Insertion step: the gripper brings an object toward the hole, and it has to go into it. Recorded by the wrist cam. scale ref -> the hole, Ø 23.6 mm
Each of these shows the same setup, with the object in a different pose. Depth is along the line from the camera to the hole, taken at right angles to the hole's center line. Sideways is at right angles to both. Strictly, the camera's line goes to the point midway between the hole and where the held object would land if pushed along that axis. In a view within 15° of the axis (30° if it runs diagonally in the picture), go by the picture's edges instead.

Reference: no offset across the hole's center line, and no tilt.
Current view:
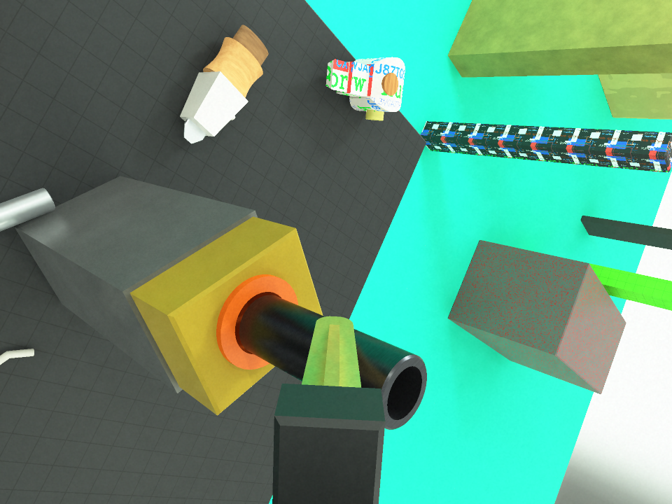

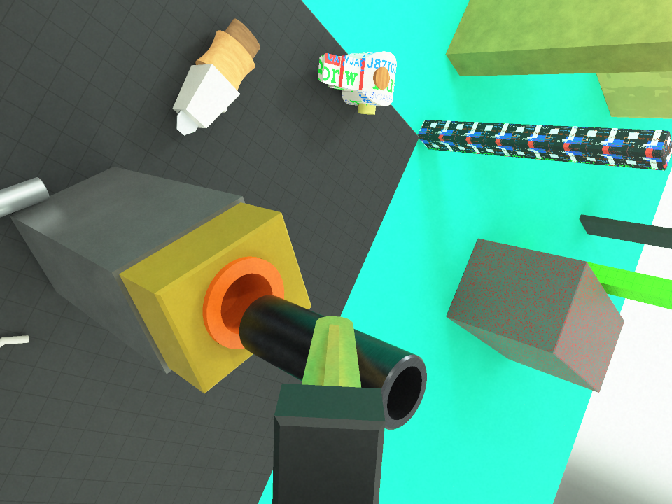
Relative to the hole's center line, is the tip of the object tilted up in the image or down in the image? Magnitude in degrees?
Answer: 0 degrees

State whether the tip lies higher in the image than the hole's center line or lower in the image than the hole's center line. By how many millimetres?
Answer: lower, 4.0 mm

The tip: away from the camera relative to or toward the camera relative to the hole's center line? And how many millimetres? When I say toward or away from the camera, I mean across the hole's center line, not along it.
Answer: away, 2.1 mm

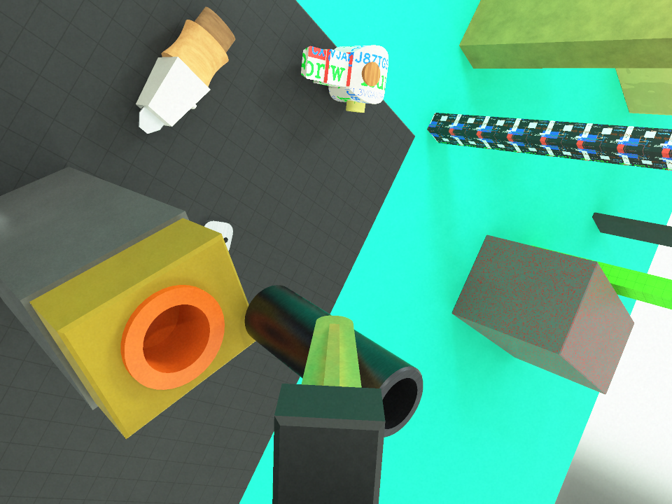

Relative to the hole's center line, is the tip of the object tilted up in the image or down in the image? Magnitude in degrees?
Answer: up, 5 degrees

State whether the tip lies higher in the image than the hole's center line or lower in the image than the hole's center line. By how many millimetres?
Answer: higher, 23.8 mm

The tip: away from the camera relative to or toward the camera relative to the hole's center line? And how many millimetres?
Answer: away, 24.6 mm

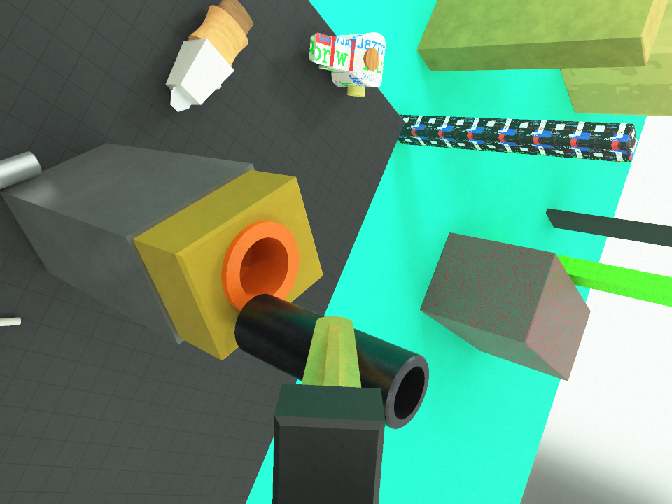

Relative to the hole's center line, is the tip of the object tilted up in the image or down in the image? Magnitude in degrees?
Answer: up, 1 degree

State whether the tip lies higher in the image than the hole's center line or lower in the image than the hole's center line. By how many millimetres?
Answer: lower, 19.2 mm

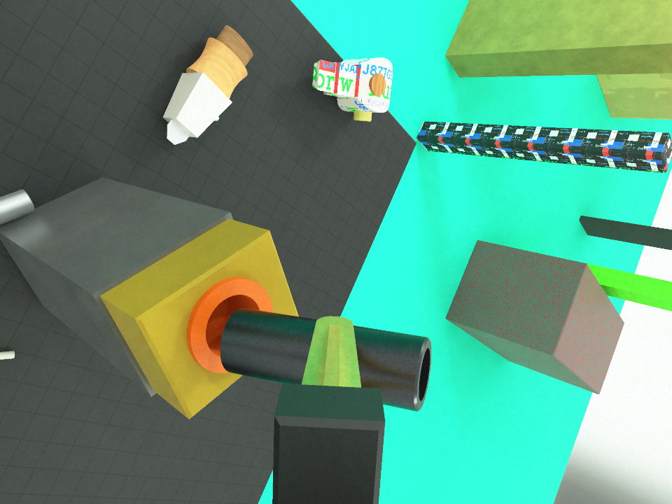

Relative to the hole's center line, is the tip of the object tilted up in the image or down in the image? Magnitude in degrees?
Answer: down, 16 degrees

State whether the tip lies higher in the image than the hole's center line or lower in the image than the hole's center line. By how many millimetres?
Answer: lower, 3.5 mm

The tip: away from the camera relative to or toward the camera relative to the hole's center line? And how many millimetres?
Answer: toward, 4.4 mm

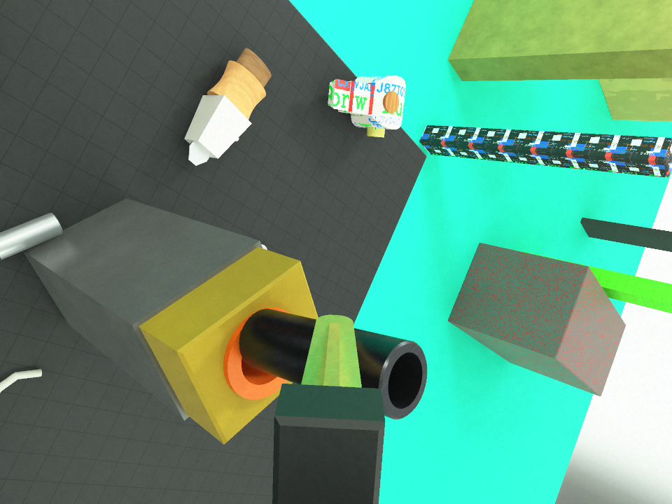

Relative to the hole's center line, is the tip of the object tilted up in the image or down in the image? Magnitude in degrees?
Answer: down, 7 degrees

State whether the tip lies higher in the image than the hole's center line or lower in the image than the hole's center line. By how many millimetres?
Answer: higher, 4.5 mm

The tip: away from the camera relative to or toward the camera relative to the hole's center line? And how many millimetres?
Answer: toward, 7.1 mm

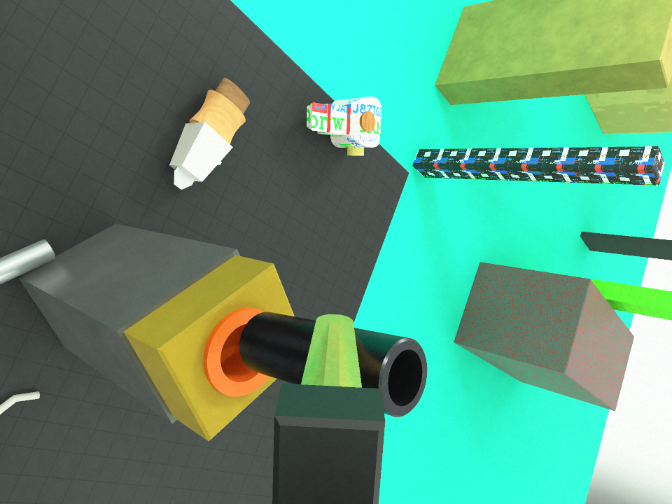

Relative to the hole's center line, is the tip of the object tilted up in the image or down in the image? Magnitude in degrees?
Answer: down, 5 degrees

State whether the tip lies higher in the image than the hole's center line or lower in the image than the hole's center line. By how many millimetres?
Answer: higher, 6.3 mm

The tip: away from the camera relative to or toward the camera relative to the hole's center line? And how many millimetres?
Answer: toward, 8.6 mm

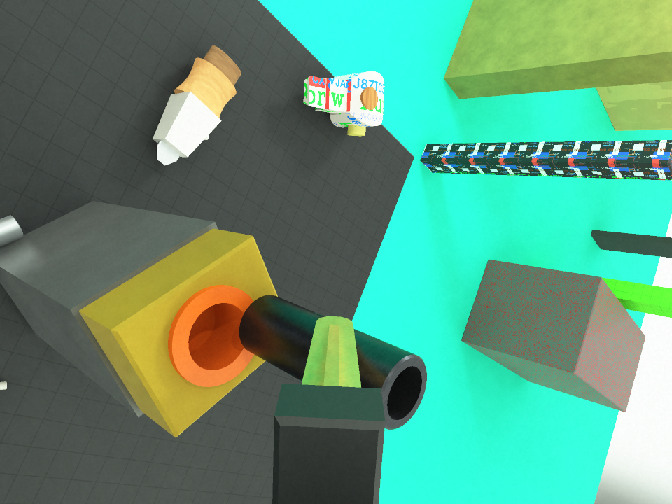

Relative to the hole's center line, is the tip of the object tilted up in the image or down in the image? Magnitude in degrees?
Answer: up, 3 degrees

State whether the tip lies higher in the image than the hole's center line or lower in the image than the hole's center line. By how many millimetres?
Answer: higher, 9.9 mm

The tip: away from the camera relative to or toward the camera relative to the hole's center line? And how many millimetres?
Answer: away, 13.7 mm
